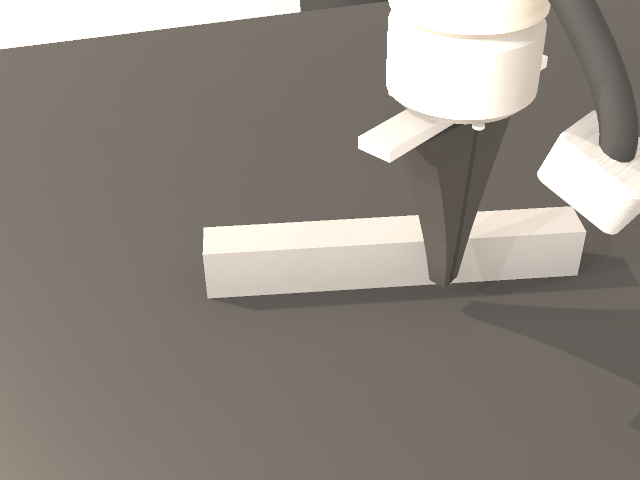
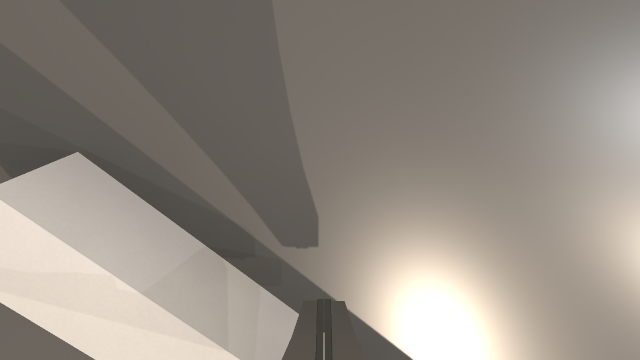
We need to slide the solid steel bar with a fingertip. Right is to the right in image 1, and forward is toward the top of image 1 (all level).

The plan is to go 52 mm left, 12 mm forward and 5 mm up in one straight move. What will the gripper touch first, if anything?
The solid steel bar
